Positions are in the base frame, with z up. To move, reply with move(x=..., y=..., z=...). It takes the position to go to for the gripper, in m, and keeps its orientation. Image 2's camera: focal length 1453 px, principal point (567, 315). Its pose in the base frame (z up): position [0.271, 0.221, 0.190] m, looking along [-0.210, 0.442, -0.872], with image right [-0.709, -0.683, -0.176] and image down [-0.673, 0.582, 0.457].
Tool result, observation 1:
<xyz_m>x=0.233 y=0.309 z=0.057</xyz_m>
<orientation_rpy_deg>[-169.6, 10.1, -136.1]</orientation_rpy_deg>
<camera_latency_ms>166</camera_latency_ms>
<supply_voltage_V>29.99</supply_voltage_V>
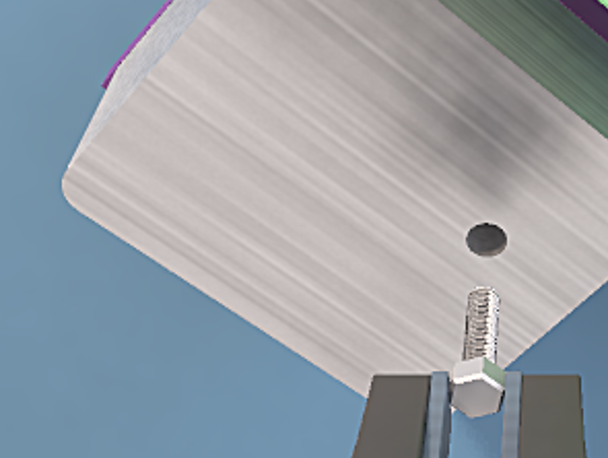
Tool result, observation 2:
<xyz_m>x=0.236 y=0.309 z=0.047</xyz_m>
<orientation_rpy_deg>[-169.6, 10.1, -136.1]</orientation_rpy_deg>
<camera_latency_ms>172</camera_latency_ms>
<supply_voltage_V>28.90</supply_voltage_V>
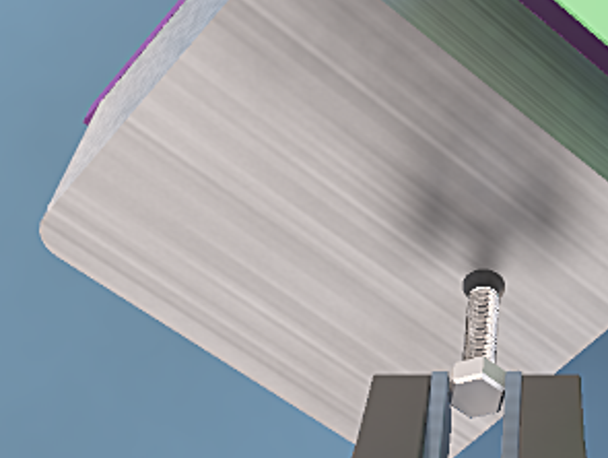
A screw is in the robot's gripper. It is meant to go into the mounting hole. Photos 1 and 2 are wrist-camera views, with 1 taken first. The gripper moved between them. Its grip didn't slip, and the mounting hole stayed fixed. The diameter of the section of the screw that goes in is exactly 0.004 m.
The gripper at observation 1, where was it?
x=0.233 y=0.309 z=0.057
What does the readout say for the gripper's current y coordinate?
0.309 m
